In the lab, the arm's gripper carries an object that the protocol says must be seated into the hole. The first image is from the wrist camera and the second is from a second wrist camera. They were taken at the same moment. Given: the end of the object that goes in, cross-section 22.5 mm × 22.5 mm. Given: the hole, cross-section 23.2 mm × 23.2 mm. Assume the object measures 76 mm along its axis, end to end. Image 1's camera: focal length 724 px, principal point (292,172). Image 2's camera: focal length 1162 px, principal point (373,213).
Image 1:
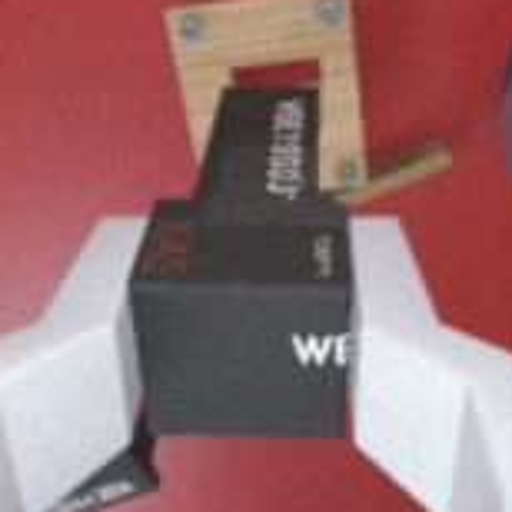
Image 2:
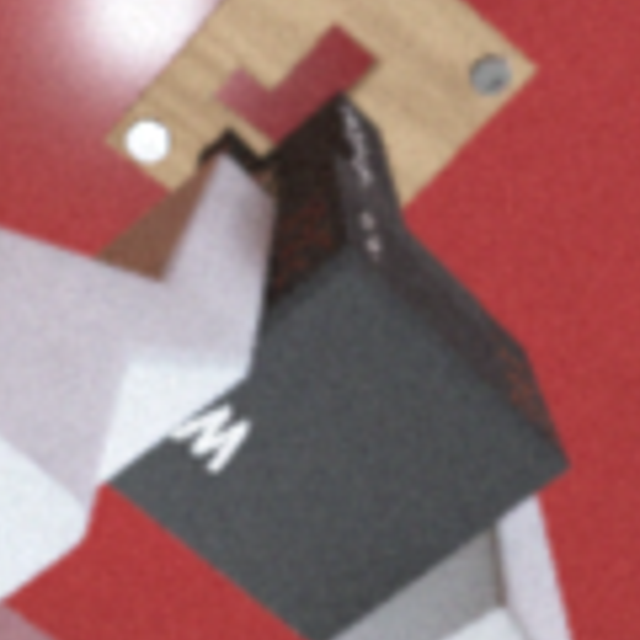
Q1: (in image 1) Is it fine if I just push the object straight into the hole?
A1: Not yet. Swing the object's tail end 3 degrees toward the camera, pivoting on its leading end. Twist it 8 degrees counterclockwise, as seen from its tail end. Move the object 1.8 mm right and 2.1 mm away from the camera. Then push it straight in.
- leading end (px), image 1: (272,129)
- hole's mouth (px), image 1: (281,104)
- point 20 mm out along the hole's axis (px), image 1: (279,137)
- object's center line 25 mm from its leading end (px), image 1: (265,185)
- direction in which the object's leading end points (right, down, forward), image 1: [0.03, -0.52, 0.85]
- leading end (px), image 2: (304,157)
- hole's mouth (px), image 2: (310,93)
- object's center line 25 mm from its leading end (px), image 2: (311,228)
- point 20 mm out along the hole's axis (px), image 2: (308,139)
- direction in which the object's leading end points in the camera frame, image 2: [-0.09, -0.42, 0.91]
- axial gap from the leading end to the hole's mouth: 20.5 mm
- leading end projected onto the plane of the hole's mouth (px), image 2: (307,109)
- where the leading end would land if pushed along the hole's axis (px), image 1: (274,96)
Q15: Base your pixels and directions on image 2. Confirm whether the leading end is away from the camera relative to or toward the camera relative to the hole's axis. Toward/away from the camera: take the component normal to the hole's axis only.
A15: away
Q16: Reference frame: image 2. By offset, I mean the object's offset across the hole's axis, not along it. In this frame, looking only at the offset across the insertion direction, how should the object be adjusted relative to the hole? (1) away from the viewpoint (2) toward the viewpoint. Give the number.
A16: 2
